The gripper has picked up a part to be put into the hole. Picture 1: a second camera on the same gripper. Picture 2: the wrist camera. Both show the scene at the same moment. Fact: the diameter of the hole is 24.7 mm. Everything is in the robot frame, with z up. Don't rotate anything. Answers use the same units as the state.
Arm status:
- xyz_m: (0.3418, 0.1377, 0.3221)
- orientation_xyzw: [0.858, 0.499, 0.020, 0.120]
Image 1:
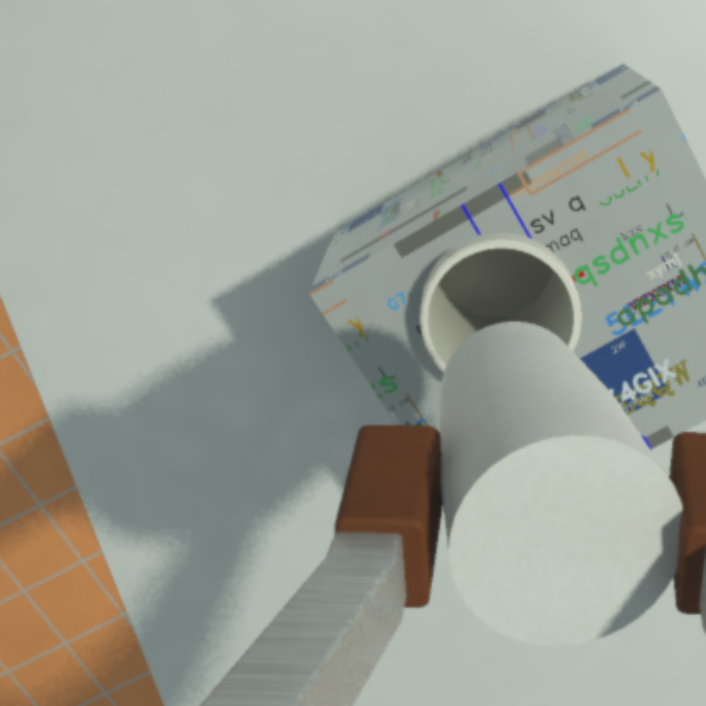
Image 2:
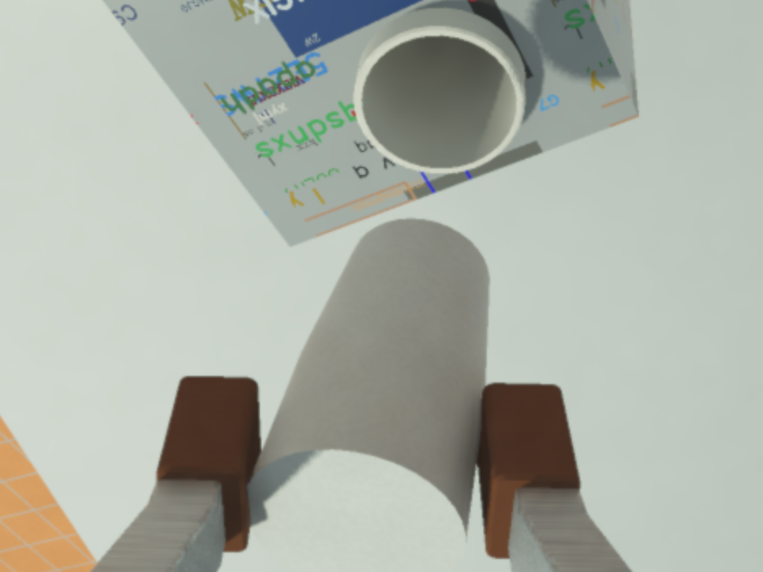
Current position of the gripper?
(0.3418, 0.1377, 0.3221)
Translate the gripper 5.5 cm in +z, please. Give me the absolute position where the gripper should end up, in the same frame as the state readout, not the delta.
(0.3418, 0.1377, 0.3771)
